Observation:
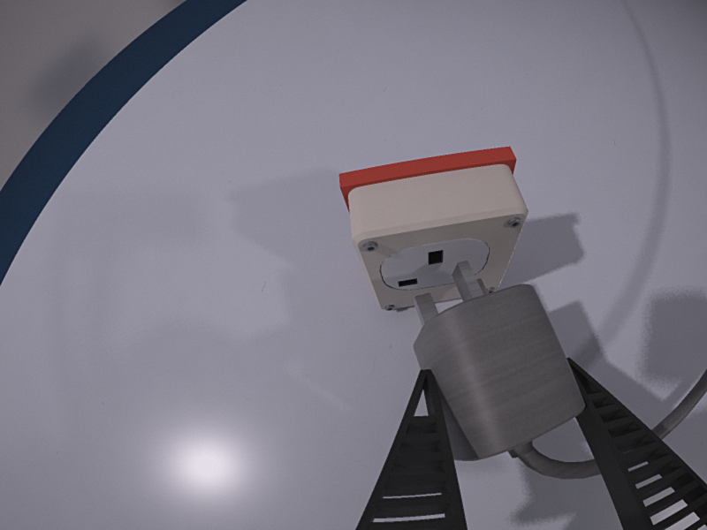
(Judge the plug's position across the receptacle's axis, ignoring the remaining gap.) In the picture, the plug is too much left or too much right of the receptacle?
Too much right
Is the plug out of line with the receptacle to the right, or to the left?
right
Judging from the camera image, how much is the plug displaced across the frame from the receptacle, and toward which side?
6 mm toward the right
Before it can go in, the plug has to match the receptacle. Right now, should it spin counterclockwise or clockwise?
counterclockwise
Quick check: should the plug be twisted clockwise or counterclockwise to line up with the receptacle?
counterclockwise
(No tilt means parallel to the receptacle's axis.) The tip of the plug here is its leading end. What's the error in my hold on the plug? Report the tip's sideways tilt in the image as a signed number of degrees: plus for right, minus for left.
-10°
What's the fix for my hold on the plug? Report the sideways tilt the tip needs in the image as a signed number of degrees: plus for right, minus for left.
10°
